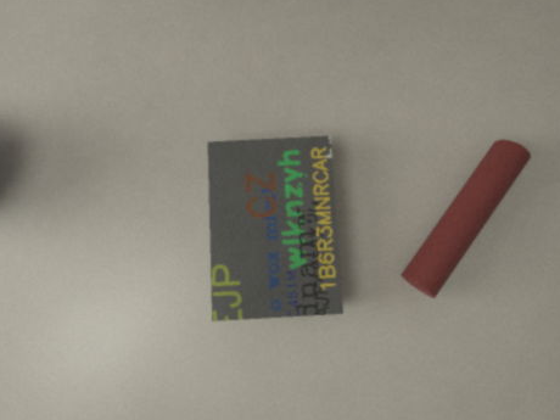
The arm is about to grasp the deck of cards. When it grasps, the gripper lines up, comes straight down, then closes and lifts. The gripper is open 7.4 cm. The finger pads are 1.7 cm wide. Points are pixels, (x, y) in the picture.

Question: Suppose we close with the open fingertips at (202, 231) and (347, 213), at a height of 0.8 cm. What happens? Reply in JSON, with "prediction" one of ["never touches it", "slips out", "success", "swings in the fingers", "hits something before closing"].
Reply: {"prediction": "success"}
